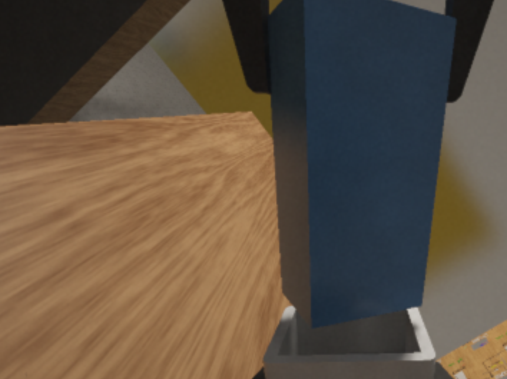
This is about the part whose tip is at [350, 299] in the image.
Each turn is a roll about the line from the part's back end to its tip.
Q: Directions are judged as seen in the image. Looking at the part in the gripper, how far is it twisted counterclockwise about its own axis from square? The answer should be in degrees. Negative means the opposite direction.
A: 27.3
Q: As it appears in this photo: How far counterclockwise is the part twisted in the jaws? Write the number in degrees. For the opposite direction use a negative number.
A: 27.3
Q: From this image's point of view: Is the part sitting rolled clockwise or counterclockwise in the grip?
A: Counterclockwise
